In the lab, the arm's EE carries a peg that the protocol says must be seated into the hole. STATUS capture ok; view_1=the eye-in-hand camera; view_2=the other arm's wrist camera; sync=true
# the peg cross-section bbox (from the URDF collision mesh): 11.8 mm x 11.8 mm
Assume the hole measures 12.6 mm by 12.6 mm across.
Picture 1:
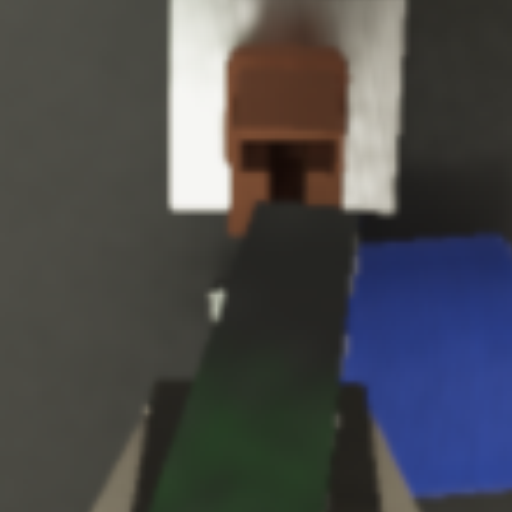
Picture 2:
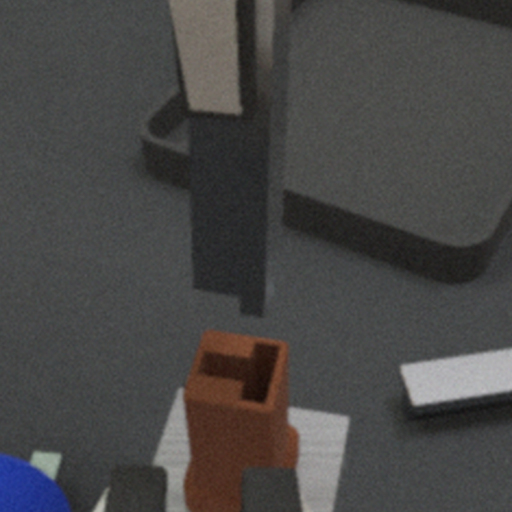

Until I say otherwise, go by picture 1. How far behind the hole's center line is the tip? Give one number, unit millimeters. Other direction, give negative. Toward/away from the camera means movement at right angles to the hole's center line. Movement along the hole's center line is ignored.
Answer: -0.9

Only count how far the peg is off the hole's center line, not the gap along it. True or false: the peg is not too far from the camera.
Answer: True

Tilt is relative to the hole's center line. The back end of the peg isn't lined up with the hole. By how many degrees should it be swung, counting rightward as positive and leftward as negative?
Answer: +6.4°

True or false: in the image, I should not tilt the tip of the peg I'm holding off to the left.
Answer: False

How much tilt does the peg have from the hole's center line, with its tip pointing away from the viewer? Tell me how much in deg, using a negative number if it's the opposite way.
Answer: +1.3

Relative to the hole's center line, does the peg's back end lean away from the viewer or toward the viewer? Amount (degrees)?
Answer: toward, 1.3 deg

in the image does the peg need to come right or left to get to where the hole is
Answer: left

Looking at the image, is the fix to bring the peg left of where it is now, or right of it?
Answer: The fix is to bring it left.
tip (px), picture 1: [306, 251]
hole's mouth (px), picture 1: [286, 184]
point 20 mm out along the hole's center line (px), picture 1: [288, 252]
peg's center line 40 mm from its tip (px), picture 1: [262, 457]
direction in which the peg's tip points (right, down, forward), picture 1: [0.08, -0.28, 0.96]
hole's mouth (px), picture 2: [236, 368]
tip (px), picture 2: [234, 288]
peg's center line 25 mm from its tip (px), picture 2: [235, 147]
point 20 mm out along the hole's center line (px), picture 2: [231, 285]
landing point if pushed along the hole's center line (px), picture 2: [239, 378]
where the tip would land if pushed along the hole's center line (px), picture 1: [302, 178]
